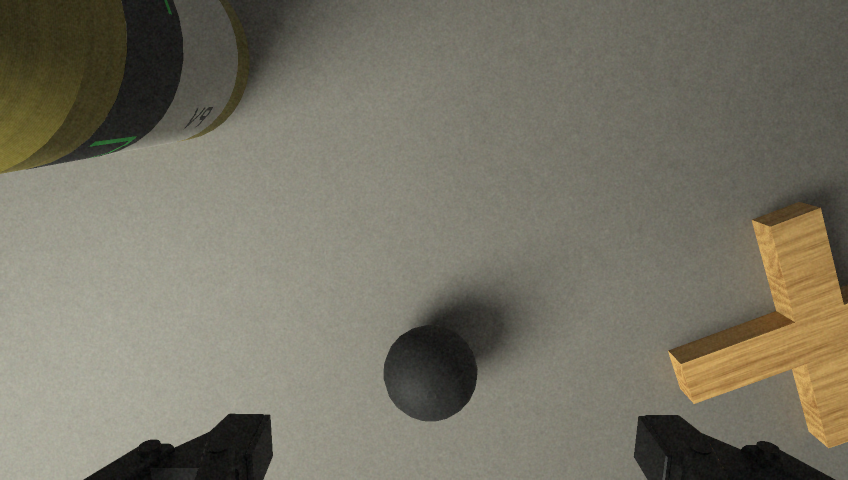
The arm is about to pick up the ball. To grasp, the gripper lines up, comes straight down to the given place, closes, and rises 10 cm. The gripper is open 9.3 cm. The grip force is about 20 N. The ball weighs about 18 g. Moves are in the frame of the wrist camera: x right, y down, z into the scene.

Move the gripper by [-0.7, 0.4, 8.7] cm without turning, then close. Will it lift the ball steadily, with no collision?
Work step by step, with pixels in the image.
Open fingertips: [313, 372] and [540, 373]
Their height above the table: 2.2 cm
Way in: clear.
The fingers overlap it by 1.7 cm from their tips.
Width at the pads: 3.7 cm
Once gripped, the pads press on it about 10° from head-on.
Weight: about 18 g
Center of mass: [430, 372], 0.1 cm horizontally from the middle of where it's gripped
The pads can hold that.
Answer: Yes.
